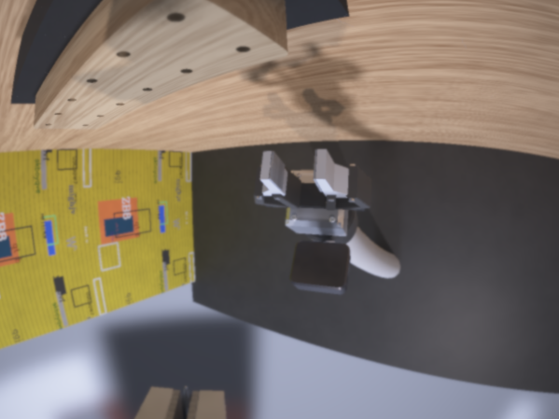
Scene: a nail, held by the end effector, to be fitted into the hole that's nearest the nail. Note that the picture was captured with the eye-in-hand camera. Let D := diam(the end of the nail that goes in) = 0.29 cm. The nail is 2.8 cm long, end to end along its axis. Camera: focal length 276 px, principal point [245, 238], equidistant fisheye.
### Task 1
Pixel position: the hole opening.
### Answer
[176, 17]
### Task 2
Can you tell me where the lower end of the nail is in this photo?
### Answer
[185, 386]
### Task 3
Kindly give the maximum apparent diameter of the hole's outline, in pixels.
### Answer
19 px
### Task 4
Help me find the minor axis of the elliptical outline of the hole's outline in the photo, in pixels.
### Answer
9 px
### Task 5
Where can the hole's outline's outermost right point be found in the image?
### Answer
[185, 17]
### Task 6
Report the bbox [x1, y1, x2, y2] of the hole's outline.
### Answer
[166, 12, 185, 22]
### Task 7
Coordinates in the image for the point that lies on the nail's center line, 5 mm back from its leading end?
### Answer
[187, 402]
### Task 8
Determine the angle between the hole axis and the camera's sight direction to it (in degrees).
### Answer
56 degrees
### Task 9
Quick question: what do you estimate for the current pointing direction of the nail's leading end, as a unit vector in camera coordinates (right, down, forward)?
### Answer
[0.02, -0.99, -0.15]
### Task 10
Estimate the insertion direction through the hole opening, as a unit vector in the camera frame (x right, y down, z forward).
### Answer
[0.00, -0.98, -0.21]
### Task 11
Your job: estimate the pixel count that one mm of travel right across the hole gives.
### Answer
5.2
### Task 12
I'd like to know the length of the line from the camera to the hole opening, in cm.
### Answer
5.9 cm
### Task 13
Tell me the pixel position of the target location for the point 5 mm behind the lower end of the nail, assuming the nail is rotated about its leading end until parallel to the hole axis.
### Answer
[188, 401]
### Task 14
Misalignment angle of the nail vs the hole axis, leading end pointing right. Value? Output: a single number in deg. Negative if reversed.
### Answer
2
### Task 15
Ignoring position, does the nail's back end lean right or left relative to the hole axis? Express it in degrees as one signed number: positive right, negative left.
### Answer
-2
